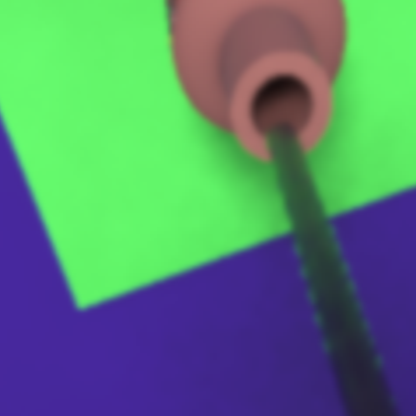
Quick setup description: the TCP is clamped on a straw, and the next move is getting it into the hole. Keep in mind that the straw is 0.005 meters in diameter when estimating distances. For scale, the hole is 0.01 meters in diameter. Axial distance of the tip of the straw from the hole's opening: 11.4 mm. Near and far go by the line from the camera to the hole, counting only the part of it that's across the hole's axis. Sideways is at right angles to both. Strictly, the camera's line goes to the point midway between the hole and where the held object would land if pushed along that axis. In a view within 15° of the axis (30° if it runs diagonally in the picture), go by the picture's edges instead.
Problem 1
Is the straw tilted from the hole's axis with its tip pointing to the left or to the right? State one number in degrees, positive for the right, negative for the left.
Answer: 0

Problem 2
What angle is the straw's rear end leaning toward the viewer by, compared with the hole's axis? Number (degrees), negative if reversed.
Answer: 0

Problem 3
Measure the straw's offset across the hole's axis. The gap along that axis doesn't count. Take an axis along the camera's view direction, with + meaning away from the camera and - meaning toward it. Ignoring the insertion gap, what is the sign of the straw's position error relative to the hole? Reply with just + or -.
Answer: +

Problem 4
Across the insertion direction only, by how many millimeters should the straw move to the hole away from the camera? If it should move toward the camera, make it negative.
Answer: -0.9 mm

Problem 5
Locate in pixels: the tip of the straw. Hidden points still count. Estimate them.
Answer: (282, 139)

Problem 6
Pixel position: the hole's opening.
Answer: (281, 108)

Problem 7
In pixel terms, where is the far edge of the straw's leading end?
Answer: (287, 156)

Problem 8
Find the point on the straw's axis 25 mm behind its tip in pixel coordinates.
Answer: (300, 195)

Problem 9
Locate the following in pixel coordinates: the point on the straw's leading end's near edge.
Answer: (276, 123)

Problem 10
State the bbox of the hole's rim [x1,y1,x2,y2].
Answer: [250, 72, 313, 142]

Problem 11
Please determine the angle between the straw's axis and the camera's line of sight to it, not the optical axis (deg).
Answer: 17

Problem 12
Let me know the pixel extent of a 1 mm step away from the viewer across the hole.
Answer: 6.7

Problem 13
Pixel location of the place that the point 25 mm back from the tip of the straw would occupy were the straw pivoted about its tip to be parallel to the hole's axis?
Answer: (299, 195)

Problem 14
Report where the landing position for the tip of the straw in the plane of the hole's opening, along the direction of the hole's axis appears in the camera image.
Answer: (275, 118)
